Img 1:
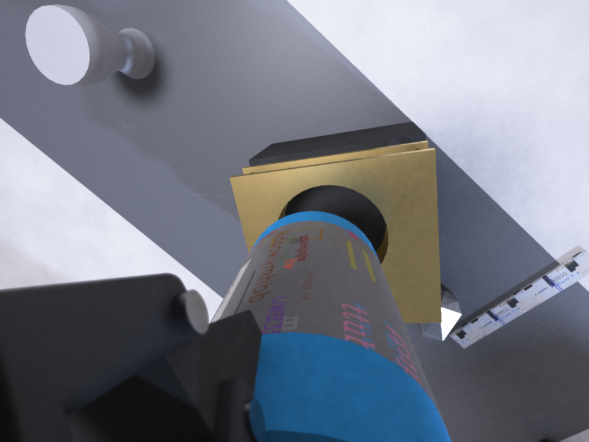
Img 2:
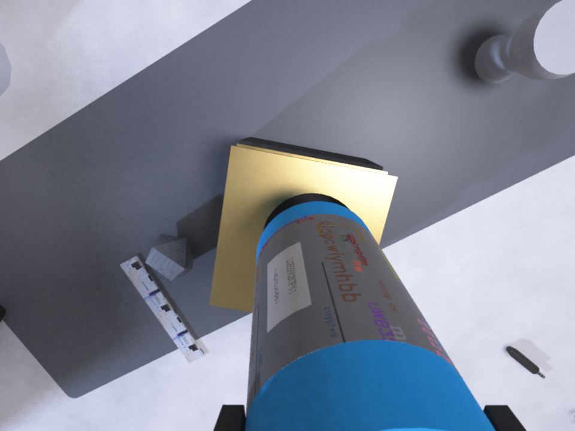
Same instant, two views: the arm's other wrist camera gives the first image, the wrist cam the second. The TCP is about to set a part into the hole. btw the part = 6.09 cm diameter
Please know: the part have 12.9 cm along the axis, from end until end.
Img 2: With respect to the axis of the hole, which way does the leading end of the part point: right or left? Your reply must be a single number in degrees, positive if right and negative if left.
-3
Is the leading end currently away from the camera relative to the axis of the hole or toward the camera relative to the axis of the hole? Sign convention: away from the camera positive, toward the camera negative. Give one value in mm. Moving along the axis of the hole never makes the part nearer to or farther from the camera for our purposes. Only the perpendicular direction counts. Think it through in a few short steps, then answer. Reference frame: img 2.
Img 2: leading end at x=314, y=254, hole at x=311, y=241
Img 1: leading end at x=312, y=272, hole at x=330, y=239
Let g be the gap along the axis, d the offset away from img 2's camera, and s the offset to the right in img 2
s ≈ 0.8 mm
In img 2 it looks 6.5 mm out along the axis: 0.34 g + 0.94 d - 0.01 s = 6.5
In img 1 it looks 17.1 mm out along the axis: 0.44 g - 0.57 d - 0.7 s = 17.1
Solving: g = 33.4 mm, d = -5.2 mm
So: -5.2
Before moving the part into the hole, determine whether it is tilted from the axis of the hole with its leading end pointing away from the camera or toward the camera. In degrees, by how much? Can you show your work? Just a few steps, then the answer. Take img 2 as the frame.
Leading end at x=314, y=254
50 mm back along its center line: x=330, y=318
If it were straight, that would be at x=322, y=302
The difference has a component of 17.5 px away from the camera
At about 2.31 px/mm, that's 17.5 / 2.31 = 7.6 mm
Its back end leans asin(7.6 / 50) = 9° that way, so its leading end points toward the camera
So: toward, 9°
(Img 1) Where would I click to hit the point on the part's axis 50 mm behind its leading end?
x=308, y=335
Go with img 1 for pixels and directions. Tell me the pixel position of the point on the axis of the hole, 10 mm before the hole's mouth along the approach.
x=328, y=247
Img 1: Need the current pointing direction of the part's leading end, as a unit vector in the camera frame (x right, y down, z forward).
[0.08, -0.27, 0.96]
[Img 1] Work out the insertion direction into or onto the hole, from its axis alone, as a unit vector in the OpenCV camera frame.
[0.19, -0.38, 0.91]
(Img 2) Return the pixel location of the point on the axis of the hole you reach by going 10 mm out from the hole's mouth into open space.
x=312, y=247
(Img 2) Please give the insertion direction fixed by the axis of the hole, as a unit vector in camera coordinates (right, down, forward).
[0.02, -0.26, 0.97]
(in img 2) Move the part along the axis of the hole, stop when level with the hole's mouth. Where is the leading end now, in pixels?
x=311, y=233
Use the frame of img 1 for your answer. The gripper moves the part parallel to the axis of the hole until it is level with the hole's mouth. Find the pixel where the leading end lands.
x=321, y=241
